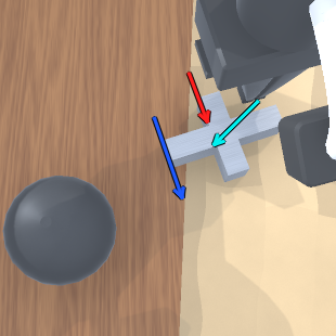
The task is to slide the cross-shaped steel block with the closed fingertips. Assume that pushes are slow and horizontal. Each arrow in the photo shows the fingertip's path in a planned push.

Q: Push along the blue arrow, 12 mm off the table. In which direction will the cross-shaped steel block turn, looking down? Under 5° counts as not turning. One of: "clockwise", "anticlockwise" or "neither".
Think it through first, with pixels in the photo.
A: The push goes from [154, 118] to [182, 197].
In the photo, it goes mostly down.
The center of mass is at [221, 137].
The push's line passes left of the center of mass.
Pushing down, left of the center of mass, turns it counterclockwise.
Answer: anticlockwise
